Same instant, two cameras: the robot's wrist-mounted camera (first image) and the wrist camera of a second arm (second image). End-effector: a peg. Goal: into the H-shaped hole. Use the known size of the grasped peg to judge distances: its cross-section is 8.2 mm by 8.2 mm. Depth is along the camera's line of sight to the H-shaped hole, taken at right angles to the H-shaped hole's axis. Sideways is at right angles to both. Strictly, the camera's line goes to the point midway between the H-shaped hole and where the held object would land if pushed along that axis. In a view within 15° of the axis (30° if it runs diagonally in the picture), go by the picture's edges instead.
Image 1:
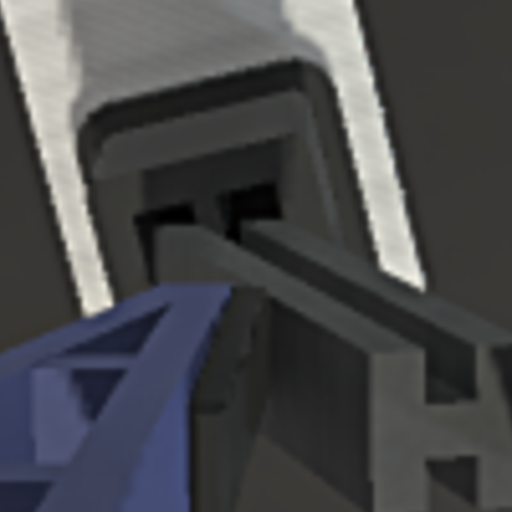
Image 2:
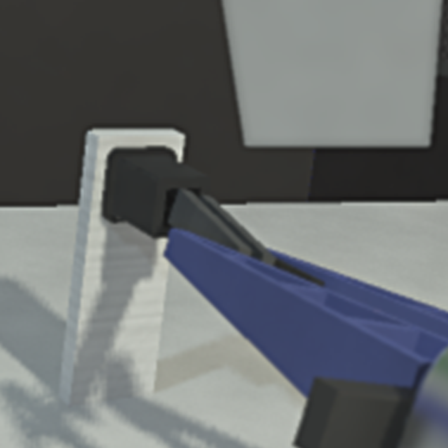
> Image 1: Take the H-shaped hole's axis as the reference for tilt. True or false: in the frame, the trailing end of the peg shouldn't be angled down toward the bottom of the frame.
False
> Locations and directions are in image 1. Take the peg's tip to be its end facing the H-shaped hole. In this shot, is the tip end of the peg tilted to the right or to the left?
It's tilted to the left.
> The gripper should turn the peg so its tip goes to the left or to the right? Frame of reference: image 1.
So the tip goes to the right.
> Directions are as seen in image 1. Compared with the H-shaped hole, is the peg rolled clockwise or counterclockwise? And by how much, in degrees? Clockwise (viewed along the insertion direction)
13° clockwise
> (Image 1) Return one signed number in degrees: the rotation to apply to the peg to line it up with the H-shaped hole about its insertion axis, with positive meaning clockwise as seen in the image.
-13
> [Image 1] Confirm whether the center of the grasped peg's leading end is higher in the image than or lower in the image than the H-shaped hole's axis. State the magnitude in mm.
0.6 mm lower
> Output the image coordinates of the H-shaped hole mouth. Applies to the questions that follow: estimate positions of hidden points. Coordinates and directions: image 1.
(221, 267)
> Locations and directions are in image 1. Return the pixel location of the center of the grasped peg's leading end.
(221, 288)
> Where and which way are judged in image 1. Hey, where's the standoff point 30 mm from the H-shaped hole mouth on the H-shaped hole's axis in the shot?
(205, 374)
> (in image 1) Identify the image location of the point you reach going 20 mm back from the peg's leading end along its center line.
(305, 340)
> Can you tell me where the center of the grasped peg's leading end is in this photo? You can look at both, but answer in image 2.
(190, 209)
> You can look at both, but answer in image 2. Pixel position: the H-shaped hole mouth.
(181, 207)
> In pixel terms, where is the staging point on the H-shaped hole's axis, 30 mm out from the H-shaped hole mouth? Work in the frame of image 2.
(251, 246)
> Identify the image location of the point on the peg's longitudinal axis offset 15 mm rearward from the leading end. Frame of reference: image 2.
(207, 227)
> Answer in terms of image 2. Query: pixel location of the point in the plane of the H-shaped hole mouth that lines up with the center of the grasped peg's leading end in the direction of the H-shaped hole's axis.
(182, 205)
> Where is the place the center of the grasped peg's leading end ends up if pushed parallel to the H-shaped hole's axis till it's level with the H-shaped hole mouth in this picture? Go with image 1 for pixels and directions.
(223, 276)
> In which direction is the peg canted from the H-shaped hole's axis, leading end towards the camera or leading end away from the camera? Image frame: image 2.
away
